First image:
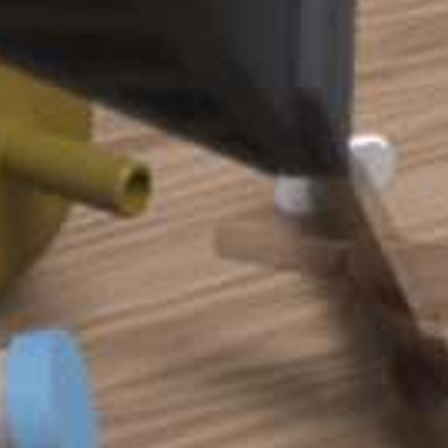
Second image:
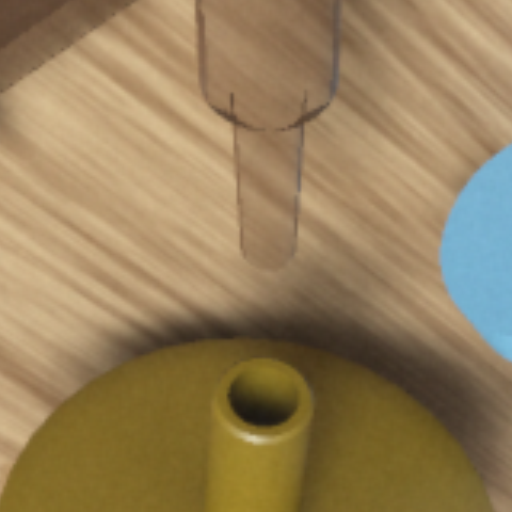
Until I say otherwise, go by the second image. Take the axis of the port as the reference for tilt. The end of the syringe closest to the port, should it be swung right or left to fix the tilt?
It should be swung left.

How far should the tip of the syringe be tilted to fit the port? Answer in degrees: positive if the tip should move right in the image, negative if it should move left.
-2.9°

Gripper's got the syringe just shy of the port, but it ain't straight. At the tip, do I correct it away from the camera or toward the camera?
Toward

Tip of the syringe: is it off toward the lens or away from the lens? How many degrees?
Away from the lens, 5.0°

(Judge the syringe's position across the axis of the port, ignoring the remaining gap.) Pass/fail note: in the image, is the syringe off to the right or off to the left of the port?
Off to the left

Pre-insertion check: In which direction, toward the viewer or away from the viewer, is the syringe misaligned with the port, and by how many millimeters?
Away from the viewer, 6 mm

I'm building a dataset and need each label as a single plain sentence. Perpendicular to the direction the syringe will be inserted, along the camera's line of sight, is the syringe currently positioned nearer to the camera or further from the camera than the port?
It is positioned further from the camera.
